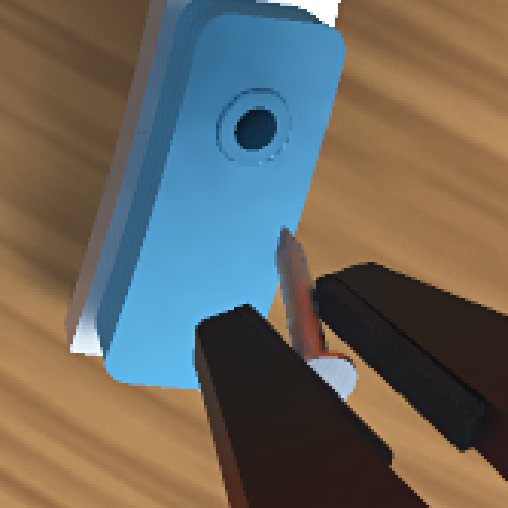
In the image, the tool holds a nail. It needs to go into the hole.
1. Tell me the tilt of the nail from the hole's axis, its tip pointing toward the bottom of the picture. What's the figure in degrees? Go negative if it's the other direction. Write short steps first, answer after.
Tip at (283, 228)
20 mm back along its center line: (305, 328)
If it were straight, that would be at (331, 296)
The difference has a component of 33.0 px toward the bottom of the picture
At about 7.94 px/mm, that's 33.0 / 7.94 = 4.2 mm
Its back end leans asin(4.2 / 20) = 12° that way, so its tip points toward the top of the picture
So: -12

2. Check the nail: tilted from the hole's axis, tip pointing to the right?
Yes

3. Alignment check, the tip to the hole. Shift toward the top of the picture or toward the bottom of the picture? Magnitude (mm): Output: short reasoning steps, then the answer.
Tip at (283, 228), hole at (256, 129)
Gap along the axis ≈ 21.2 mm
Pushed straight in, it lands at (242, 171)
Its miss has a component of 42.2 px toward the bottom of the picture
Scale that way ≈ 6.56 px/mm
Offset = 42.2 / 6.56 = 6.4 mm
So: Up, 6.4 mm

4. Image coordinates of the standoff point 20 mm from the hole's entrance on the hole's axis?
(296, 177)

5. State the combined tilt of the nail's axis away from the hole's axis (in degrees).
14°
